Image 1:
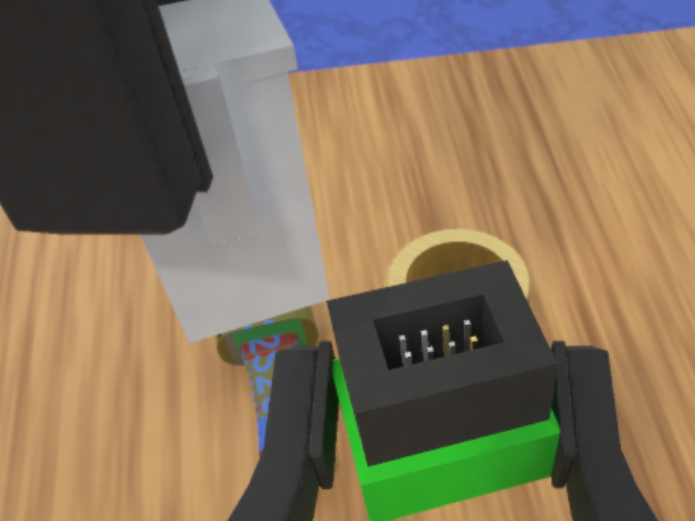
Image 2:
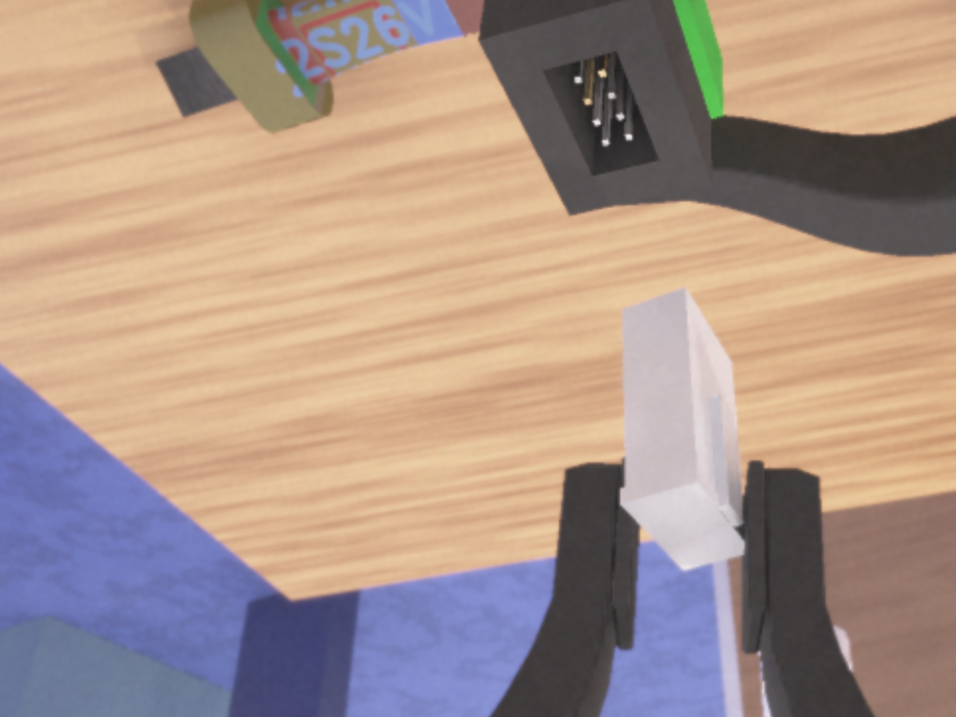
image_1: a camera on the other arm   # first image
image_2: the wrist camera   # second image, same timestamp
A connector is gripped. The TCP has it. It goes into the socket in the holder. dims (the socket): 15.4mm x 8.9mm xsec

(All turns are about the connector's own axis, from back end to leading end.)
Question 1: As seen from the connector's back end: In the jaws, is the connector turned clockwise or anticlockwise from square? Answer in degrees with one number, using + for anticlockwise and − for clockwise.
+24
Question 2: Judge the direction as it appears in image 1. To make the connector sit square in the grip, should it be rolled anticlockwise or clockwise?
clockwise
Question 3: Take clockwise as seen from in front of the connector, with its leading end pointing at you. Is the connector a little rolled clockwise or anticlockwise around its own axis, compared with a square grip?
clockwise
